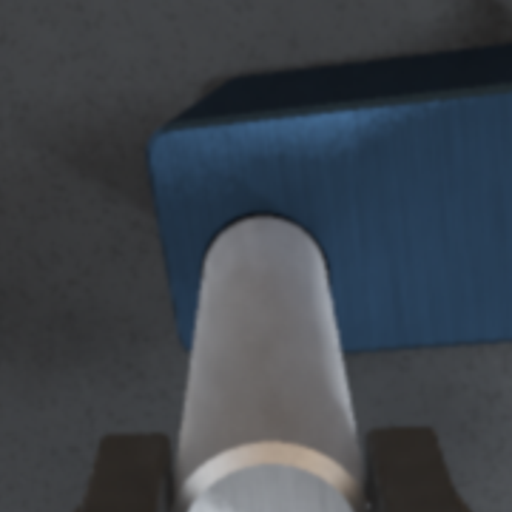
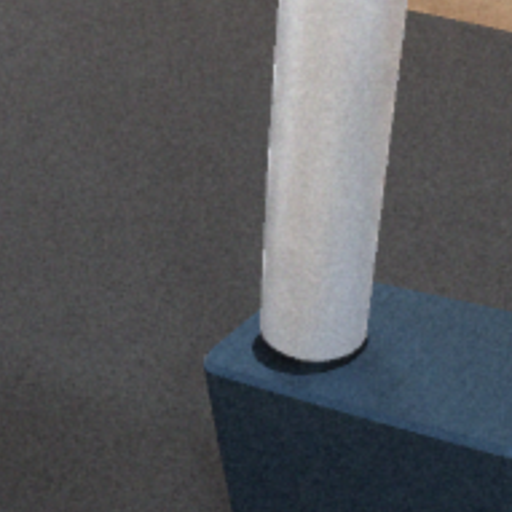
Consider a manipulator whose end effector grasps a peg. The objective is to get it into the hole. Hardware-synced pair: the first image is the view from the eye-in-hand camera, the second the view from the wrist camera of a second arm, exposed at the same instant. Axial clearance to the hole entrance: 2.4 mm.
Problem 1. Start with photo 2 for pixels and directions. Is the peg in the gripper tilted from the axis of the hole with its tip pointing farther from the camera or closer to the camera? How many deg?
Farther, 7 deg
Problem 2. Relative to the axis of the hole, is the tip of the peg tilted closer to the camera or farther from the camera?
Farther
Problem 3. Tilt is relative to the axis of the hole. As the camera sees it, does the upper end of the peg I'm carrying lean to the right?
Yes
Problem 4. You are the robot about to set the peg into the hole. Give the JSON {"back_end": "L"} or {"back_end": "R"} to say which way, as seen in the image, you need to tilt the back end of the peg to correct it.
{"back_end": "L"}
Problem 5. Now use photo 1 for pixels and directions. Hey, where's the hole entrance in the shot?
(265, 276)
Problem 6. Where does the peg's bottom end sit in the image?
(264, 275)
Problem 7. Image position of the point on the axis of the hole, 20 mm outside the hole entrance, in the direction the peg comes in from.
(247, 304)
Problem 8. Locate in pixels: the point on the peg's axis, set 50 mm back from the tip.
(266, 349)
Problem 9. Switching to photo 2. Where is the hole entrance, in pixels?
(310, 342)
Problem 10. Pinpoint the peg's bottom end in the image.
(312, 332)
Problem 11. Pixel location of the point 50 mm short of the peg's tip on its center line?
(327, 157)
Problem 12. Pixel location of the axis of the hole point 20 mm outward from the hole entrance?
(302, 272)
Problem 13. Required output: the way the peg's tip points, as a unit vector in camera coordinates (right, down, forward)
[-0.13, 0.81, 0.57]
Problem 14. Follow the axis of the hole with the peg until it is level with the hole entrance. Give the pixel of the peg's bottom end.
(313, 340)
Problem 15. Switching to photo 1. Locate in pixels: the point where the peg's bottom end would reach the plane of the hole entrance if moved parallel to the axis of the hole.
(266, 272)
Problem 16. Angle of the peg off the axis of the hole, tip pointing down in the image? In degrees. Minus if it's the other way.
1
